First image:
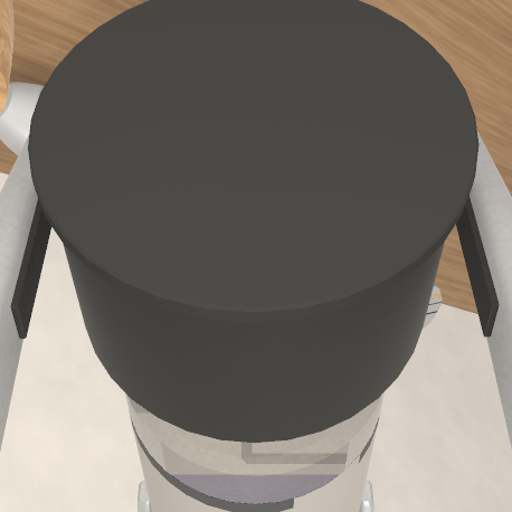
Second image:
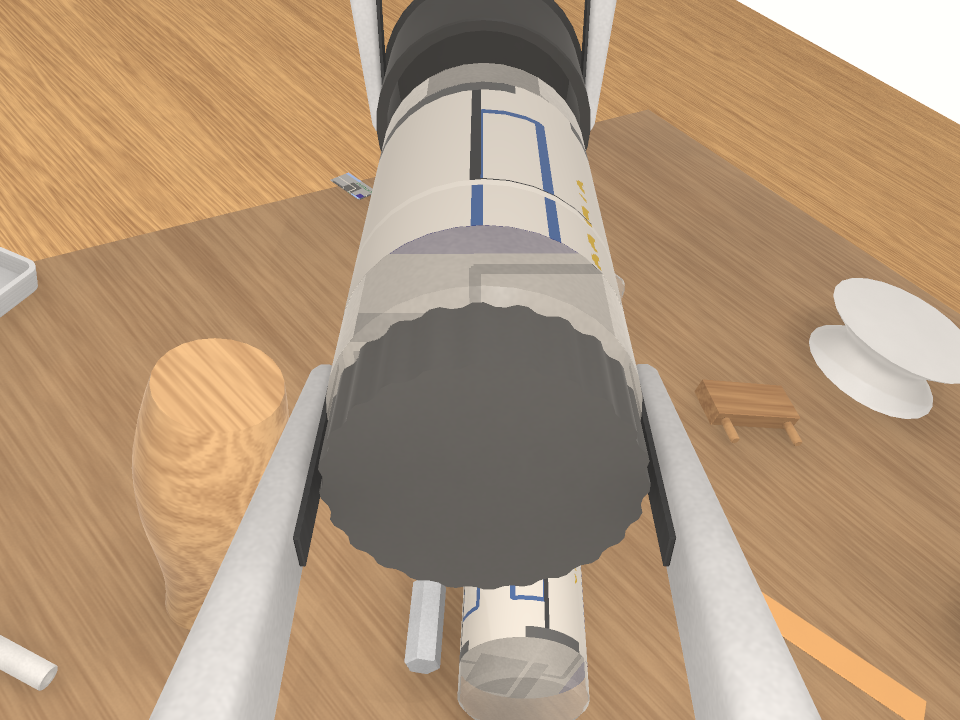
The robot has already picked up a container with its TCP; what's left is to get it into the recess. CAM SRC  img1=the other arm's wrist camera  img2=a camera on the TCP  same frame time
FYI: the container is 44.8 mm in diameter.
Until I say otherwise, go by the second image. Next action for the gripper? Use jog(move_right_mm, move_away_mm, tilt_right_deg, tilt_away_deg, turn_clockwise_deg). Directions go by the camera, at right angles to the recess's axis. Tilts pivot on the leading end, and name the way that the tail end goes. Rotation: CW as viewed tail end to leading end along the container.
jog(0.0, 0.0, 0, 0, 0)
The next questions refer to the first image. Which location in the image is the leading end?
[253, 334]
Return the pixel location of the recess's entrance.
[253, 276]
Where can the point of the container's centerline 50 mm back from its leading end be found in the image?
[254, 460]
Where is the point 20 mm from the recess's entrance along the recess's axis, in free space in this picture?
[253, 344]
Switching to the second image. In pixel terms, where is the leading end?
[483, 160]
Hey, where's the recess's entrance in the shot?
[483, 130]
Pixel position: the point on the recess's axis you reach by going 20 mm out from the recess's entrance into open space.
[483, 167]
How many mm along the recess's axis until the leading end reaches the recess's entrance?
16.8 mm
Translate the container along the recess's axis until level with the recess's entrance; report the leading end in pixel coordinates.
[483, 130]
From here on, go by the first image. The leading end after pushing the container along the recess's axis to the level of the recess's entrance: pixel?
[253, 276]
